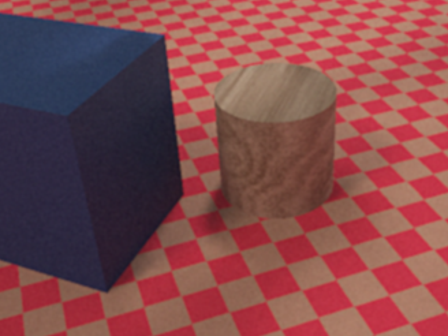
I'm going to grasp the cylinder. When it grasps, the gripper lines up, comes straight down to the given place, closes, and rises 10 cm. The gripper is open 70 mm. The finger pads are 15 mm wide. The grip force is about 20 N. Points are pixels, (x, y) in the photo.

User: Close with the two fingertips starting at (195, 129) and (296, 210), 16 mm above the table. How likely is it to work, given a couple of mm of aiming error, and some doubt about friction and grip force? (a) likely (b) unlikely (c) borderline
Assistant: c
